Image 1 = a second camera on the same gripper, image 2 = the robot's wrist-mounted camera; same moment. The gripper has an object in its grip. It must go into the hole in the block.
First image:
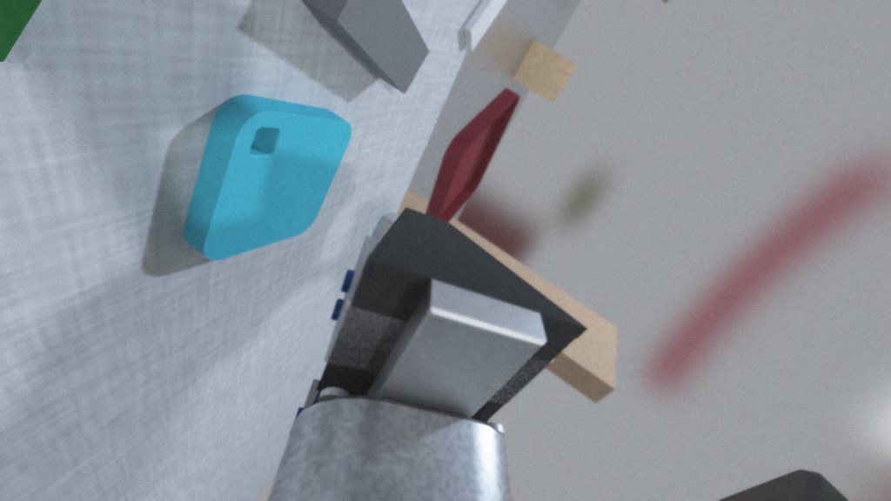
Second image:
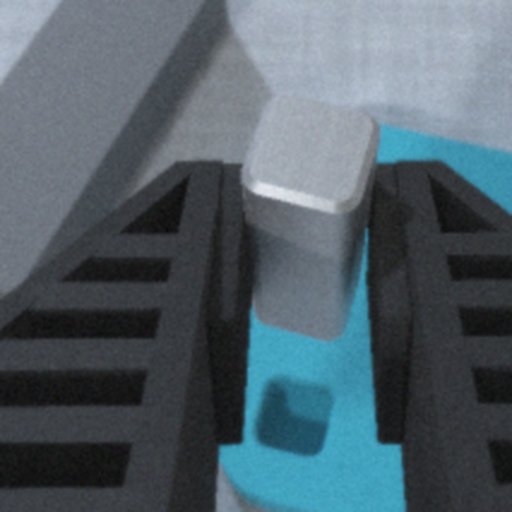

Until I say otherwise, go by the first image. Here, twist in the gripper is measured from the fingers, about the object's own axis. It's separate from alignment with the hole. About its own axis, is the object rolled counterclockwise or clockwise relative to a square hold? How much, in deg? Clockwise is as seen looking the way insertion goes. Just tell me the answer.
Clockwise, 16.1 deg
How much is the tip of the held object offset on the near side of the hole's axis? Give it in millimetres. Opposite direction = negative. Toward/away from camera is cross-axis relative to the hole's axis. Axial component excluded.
-2
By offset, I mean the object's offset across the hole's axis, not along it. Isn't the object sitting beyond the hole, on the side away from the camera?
Yes
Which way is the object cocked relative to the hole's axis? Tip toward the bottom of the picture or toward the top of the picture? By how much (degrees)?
Down, 1.4 deg
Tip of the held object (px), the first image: (381, 224)
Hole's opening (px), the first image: (265, 142)
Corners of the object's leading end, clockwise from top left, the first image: (381, 216), (391, 212), (380, 232), (370, 237)
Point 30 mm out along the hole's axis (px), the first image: (330, 187)
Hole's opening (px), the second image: (295, 416)
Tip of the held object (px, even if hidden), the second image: (307, 292)
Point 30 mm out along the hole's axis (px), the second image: (293, 361)
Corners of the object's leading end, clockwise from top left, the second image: (280, 247), (356, 267), (336, 340), (257, 318)
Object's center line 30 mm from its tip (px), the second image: (311, 154)
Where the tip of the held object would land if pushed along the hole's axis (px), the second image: (306, 407)
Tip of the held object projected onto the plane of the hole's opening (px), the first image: (267, 146)
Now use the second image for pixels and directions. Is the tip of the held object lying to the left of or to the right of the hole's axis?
Right
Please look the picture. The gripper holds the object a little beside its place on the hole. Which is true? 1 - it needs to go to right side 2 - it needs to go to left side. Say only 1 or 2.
2
